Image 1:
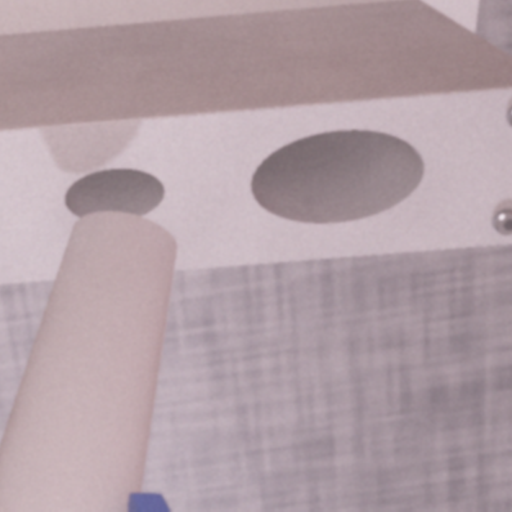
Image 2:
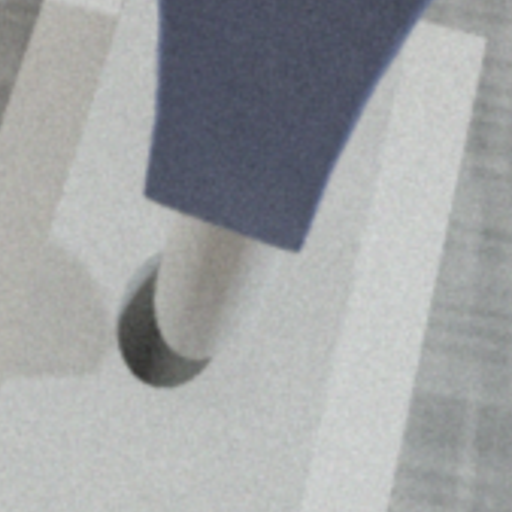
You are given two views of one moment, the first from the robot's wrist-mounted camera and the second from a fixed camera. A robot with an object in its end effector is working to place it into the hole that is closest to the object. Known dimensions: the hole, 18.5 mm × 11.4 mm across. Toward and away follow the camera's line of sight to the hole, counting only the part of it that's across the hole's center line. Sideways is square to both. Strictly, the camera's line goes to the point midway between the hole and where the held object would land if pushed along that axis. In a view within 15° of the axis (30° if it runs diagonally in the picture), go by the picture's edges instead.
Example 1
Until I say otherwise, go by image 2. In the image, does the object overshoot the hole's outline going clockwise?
Yes.
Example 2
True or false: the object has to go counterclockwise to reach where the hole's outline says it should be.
True.
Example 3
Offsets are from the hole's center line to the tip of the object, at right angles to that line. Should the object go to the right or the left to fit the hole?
It should go to the left.
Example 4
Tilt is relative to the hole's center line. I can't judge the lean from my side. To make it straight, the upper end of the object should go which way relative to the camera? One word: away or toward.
away
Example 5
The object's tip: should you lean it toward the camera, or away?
toward
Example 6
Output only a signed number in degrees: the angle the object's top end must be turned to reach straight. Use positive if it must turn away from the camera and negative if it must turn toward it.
19
